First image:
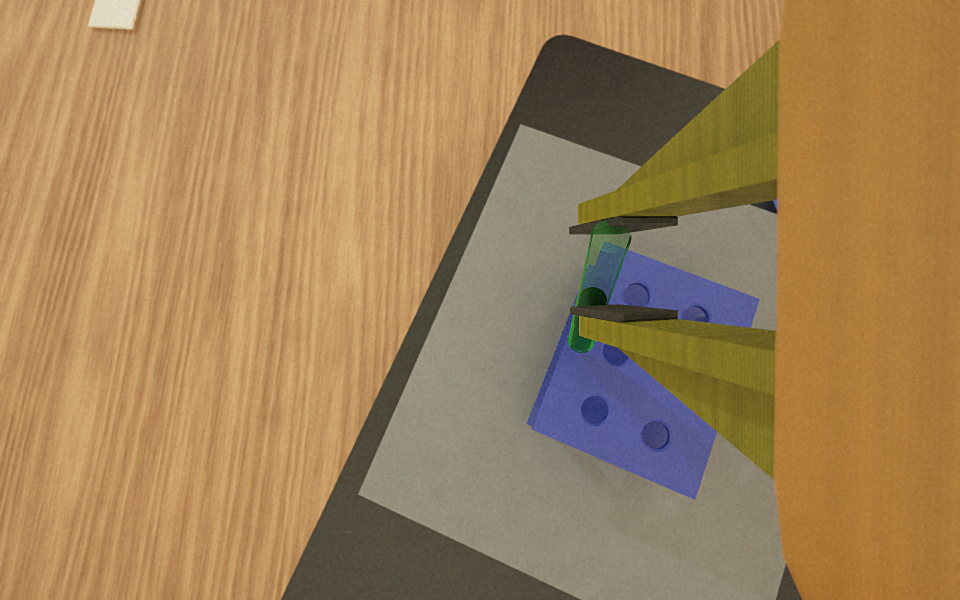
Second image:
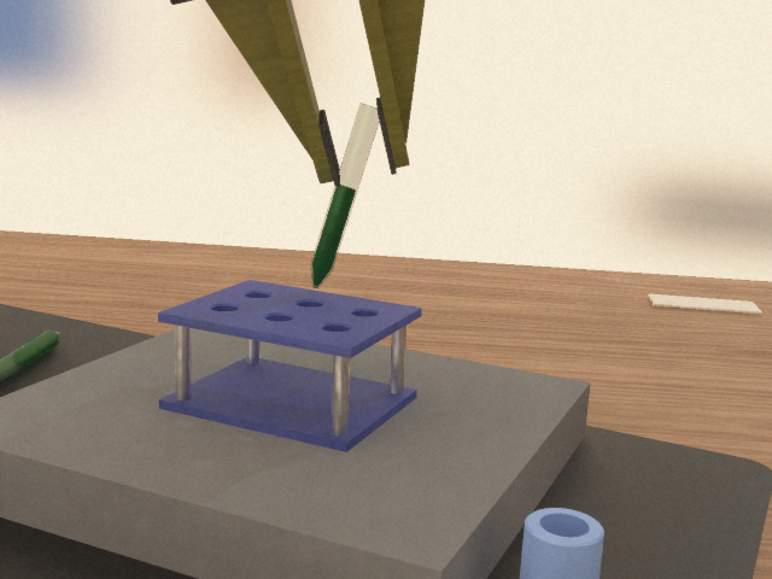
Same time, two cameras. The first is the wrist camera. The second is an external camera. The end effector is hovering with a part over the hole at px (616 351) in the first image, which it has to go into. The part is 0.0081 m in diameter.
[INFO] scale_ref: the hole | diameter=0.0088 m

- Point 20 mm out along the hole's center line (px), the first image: (633, 344)
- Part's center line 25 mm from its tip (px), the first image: (587, 317)
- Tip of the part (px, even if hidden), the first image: (578, 349)
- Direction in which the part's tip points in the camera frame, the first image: [0.09, 0.44, 0.89]

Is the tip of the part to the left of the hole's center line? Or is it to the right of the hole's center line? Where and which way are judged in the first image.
Left

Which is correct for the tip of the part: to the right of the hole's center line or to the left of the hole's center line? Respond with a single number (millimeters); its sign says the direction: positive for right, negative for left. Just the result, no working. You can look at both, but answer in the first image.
-13

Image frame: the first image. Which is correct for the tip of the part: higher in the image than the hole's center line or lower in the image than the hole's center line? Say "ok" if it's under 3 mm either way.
ok
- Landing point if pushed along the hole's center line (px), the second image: (314, 293)
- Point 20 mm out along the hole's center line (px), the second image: (311, 244)

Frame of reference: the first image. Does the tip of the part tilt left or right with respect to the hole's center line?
Right

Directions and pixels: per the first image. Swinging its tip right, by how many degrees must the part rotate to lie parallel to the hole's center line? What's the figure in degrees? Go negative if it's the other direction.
-2.5
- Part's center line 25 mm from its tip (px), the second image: (336, 219)
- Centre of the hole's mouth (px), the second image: (309, 303)

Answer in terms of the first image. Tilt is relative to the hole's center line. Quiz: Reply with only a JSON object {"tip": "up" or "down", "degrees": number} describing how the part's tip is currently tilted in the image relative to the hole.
{"tip": "down", "degrees": 15.0}

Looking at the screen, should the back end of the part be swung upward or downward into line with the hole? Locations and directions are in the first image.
downward
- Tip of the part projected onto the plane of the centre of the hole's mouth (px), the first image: (577, 349)
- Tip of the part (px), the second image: (315, 287)

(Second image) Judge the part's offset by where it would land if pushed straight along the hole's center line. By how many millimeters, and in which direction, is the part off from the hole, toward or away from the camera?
13 mm away from the camera

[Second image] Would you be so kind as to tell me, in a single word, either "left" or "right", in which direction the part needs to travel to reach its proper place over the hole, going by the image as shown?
left

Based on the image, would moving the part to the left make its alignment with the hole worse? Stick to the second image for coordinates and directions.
No

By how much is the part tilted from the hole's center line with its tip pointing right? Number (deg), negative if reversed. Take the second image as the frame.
-15.1
